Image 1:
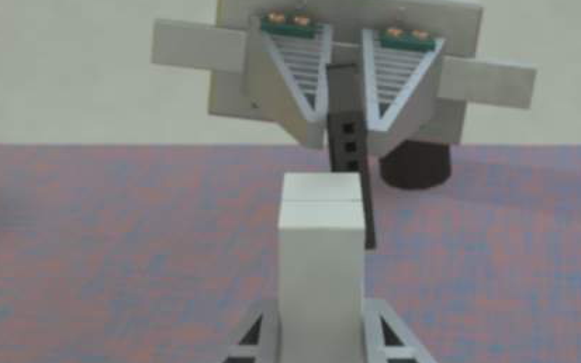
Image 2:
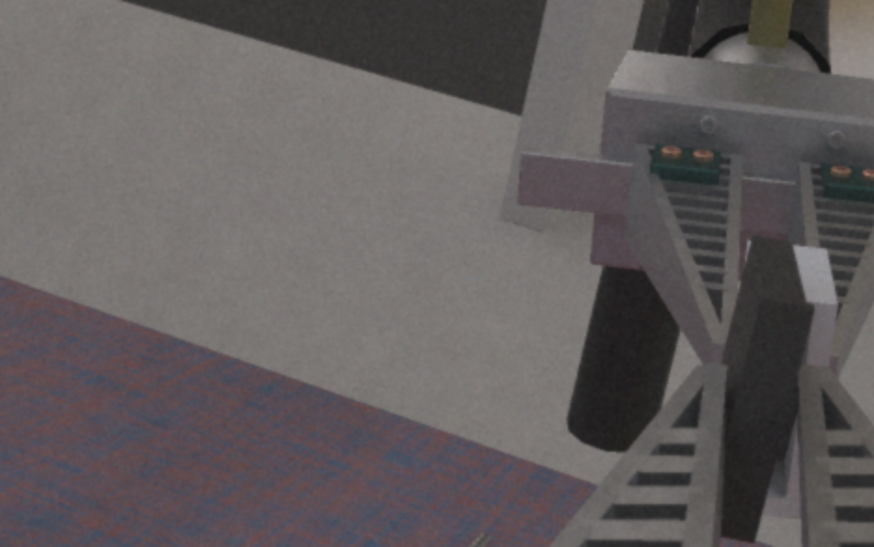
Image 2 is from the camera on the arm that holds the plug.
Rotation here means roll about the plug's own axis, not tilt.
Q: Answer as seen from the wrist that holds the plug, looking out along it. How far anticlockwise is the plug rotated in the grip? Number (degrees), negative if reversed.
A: -13

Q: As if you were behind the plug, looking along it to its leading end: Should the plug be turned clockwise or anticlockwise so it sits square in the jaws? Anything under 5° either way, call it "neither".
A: Anticlockwise

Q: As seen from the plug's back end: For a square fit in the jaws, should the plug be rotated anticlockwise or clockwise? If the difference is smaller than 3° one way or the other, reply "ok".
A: Anticlockwise

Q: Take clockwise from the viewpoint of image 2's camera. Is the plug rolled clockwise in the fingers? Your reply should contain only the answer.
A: Yes
